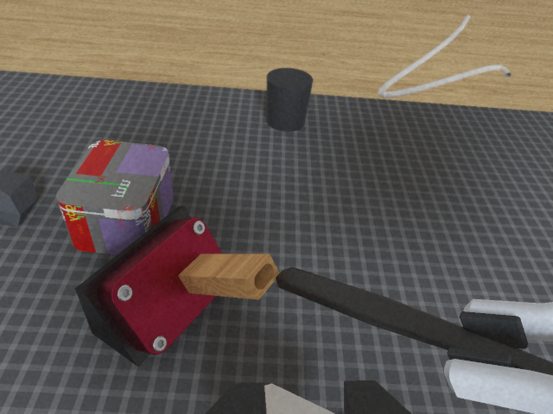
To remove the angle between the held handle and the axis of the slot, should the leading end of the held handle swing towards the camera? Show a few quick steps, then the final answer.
If it were straight, the held handle would be seen about 49° from end-on
It's seen about 38° from end-on
Its back end leans 49 - 38 = 11° towards the camera, so its leading end points away from the camera
Answer: yes
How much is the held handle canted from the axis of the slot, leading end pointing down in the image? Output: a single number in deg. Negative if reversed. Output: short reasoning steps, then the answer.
Leading end at (281, 275)
50 mm back along its center line: (372, 308)
If it were straight, that would be at (394, 280)
The difference has a component of 28.6 px down in the image
At about 3.13 px/mm, that's 28.6 / 3.13 = 9.1 mm
Its back end leans asin(9.1 / 50) = 10° that way, so its leading end points up in the image
Answer: -10
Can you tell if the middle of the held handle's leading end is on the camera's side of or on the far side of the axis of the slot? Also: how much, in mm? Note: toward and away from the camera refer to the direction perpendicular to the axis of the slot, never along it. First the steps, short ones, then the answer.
Leading end at (281, 275), slot at (264, 276)
Gap along the axis ≈ 3.3 mm
Pushed straight in, it lands at (275, 275)
Its miss has a component of 11.0 px away from the camera
Scale that way ≈ 1.67 px/mm
Offset = 11.0 / 1.67 = 6.6 mm
Answer: far side, 6.6 mm
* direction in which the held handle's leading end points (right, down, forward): [-0.57, -0.08, 0.82]
